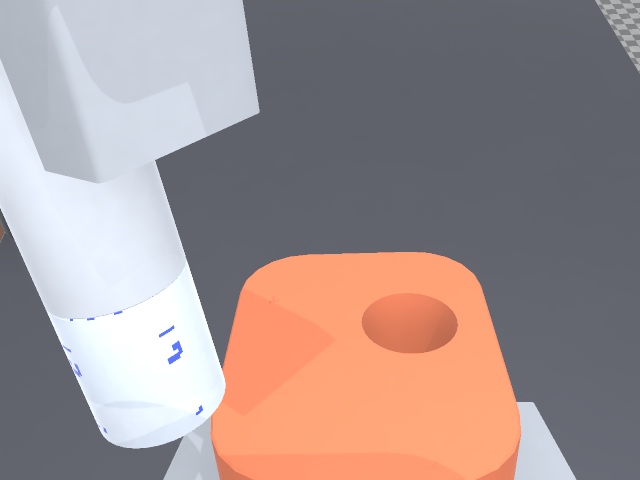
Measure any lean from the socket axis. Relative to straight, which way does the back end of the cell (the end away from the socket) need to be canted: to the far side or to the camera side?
Camera side
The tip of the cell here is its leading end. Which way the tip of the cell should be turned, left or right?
It should be turned to the left.
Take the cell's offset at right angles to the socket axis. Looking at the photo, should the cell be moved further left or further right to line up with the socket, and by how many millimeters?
Further right, 24.1 mm
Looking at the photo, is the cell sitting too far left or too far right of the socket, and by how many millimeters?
Too far left, 24.1 mm
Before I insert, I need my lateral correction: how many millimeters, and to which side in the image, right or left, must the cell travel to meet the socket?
24.1 mm, right
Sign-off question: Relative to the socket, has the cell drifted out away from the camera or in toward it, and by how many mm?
In toward the camera, 18.2 mm
